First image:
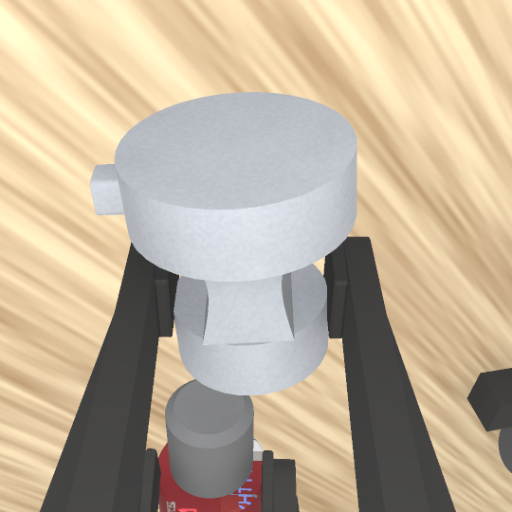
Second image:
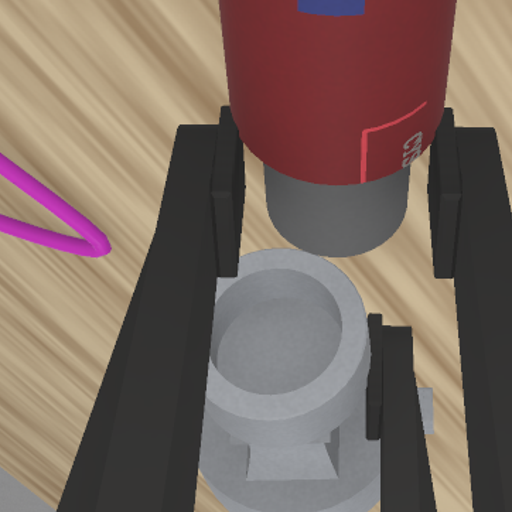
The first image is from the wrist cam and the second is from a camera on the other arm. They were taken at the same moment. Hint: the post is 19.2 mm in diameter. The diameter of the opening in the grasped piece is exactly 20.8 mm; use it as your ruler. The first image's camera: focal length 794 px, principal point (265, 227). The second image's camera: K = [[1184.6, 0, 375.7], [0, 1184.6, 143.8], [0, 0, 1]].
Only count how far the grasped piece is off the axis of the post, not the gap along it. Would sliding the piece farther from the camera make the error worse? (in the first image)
No

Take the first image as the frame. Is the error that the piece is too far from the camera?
No

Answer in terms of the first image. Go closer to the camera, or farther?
Farther.

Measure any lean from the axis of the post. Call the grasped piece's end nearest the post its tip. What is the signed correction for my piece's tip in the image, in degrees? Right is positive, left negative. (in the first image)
-4°

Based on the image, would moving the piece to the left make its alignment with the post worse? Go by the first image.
No

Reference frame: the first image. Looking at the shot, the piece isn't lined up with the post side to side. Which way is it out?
Right

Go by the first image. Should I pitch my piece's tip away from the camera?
Yes.

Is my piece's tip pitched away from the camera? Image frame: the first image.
No.

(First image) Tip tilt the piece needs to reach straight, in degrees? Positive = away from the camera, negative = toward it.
+5°
